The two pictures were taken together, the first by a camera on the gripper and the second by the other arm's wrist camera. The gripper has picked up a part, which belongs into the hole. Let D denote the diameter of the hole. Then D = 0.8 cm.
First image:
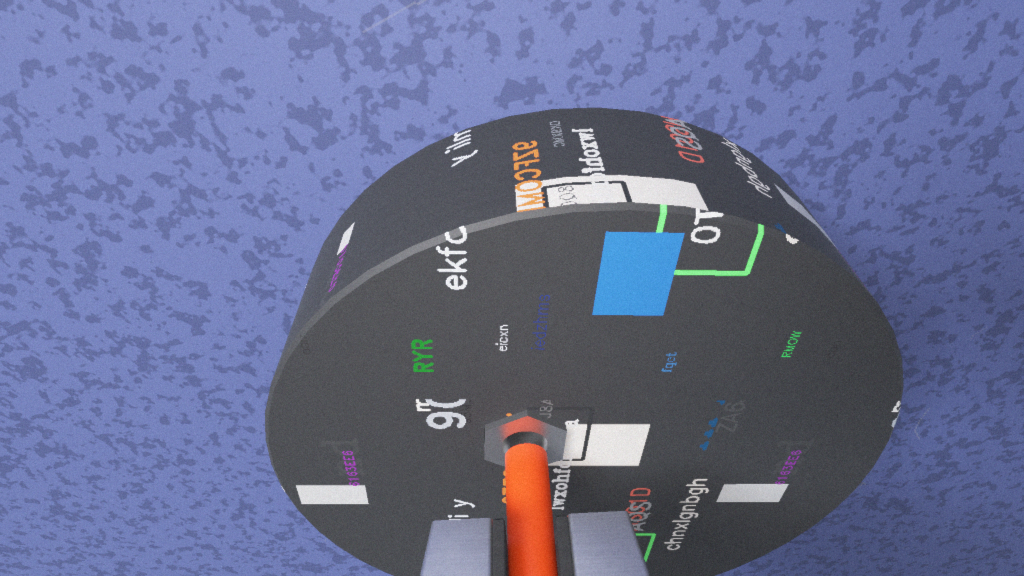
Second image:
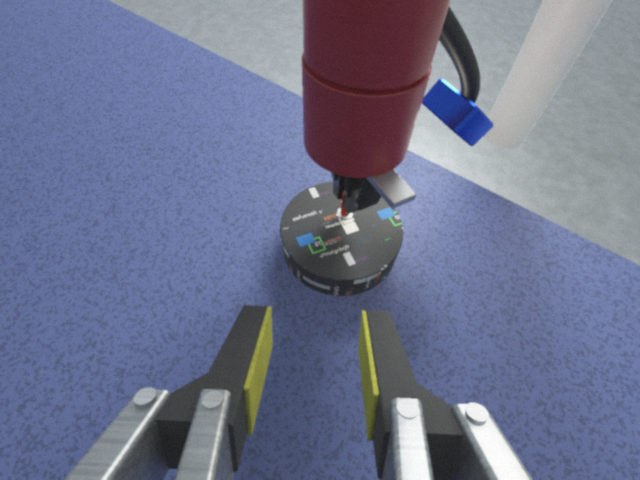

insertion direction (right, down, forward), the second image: [-0.02, 0.56, 0.83]
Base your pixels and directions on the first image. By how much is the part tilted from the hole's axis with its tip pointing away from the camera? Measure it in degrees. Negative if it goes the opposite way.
0
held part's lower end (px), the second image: x=344, y=212
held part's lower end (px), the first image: x=526, y=456
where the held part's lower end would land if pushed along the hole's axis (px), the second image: x=343, y=213
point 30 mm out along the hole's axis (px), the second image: x=347, y=191
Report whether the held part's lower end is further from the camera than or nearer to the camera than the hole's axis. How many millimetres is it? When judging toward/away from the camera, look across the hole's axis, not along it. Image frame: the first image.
1 mm further
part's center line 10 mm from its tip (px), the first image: x=529, y=509
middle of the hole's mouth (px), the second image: x=344, y=213
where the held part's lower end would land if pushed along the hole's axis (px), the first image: x=525, y=449
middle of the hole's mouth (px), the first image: x=524, y=445
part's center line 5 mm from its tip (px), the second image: x=344, y=209
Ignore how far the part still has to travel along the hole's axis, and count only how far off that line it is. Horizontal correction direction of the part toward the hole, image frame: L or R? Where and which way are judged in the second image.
R
